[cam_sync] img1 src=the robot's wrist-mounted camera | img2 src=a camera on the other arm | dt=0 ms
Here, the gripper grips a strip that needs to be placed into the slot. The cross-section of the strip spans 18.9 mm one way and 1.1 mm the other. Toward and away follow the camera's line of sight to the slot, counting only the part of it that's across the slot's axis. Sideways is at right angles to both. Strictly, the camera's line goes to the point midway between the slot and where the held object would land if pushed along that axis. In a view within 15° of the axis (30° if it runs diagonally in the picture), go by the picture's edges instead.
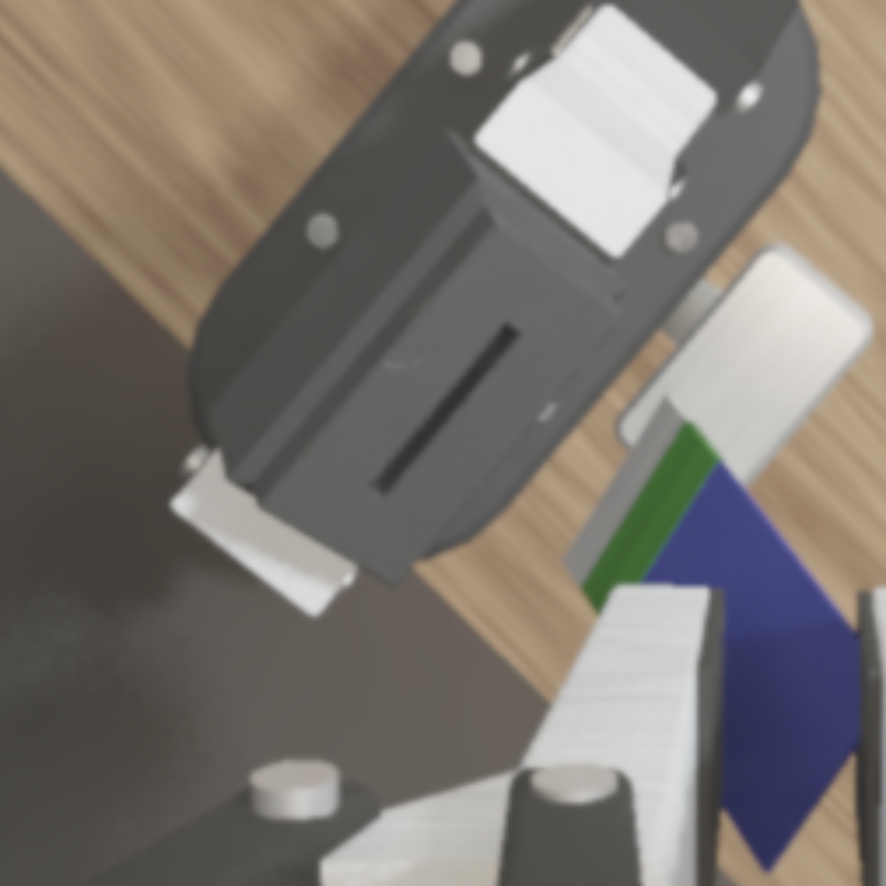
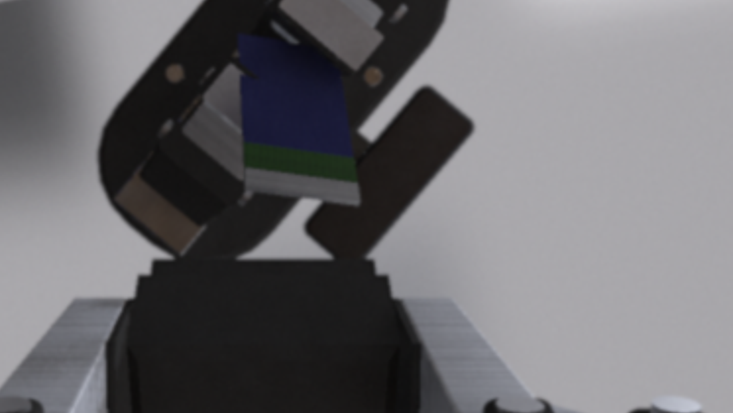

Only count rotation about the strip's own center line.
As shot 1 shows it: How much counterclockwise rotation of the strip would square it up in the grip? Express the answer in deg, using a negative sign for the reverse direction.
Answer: 36

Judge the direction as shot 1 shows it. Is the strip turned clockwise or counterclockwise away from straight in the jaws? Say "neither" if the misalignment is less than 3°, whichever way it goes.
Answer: Clockwise
